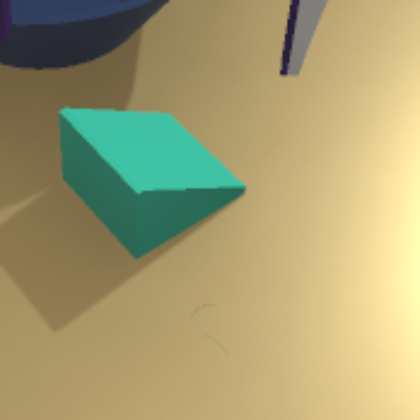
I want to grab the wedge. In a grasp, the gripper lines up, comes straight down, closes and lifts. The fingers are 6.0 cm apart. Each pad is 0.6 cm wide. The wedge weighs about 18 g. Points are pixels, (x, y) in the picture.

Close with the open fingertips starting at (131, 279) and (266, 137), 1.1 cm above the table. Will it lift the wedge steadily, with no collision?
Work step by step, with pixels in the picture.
Way in: clear.
The fingers overlap it by 0.6 cm from their tips.
They meet a corner or a slope.
That's too steep for friction to hold.
Answer: No
